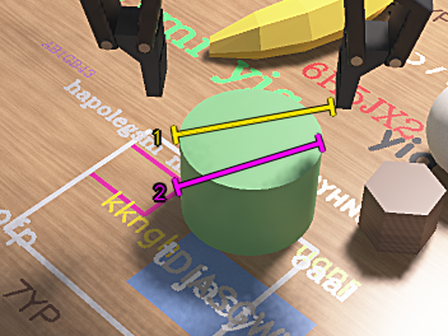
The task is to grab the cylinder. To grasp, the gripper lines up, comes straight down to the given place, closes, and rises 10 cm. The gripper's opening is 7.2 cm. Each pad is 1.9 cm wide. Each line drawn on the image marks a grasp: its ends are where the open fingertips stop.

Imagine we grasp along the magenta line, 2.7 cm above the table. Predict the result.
It's held firmly, and lifts cleanly.
